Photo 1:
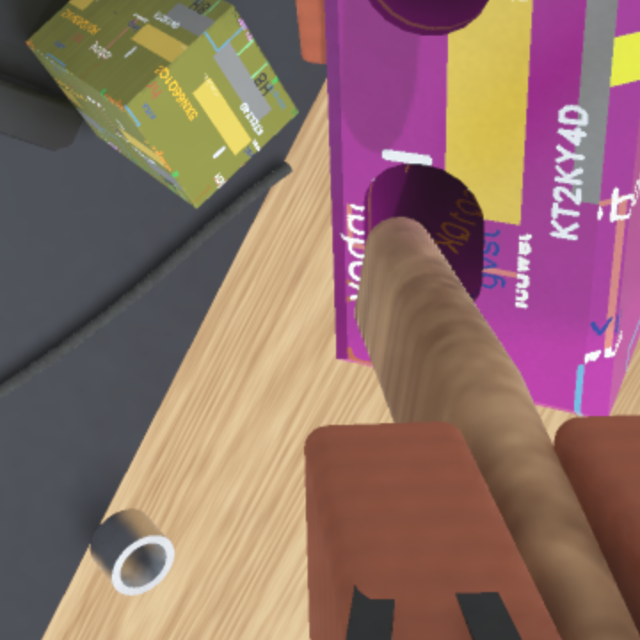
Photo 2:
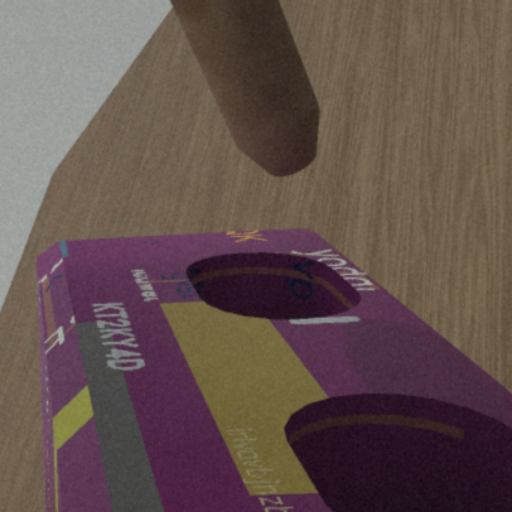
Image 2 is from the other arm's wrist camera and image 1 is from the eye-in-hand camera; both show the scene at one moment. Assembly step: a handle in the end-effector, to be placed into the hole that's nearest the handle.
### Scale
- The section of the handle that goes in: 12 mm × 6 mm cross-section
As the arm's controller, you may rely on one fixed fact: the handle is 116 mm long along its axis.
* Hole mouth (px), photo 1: (422, 243)
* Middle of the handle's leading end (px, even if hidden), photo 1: (386, 267)
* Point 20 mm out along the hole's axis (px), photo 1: (351, 353)
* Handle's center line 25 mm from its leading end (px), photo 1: (434, 364)
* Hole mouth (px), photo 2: (268, 282)
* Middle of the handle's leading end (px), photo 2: (287, 148)
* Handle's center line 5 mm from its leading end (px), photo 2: (264, 93)
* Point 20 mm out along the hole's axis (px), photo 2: (284, 30)
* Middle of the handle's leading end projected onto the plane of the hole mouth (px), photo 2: (276, 300)
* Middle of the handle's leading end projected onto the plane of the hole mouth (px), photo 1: (427, 205)
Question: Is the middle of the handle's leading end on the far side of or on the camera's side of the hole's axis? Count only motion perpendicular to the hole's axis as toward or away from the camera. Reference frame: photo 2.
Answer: Camera's side
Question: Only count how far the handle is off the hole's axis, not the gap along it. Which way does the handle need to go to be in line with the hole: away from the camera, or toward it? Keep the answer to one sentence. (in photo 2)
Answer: It needs to go away from the camera.
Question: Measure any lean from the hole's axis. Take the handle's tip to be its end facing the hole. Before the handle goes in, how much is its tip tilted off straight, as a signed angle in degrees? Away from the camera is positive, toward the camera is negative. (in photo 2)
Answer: +25°
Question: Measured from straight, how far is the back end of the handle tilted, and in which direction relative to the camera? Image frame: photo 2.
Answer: 25°, toward the camera
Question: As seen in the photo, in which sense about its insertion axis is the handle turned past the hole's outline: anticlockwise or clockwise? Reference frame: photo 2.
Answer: clockwise
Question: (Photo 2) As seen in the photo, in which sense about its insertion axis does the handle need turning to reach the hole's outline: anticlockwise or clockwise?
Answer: anticlockwise
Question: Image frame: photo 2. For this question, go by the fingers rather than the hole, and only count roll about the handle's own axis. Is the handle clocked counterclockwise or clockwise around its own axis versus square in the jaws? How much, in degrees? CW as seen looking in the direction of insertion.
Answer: 9° clockwise
